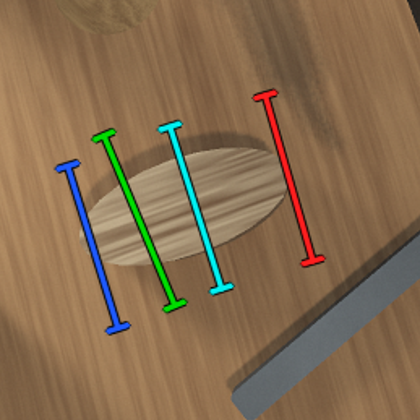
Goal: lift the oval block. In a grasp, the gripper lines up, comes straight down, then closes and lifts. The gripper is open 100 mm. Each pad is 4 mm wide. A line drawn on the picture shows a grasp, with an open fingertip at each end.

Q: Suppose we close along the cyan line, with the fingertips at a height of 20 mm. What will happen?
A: It's held firmly, and lifts cleanly.
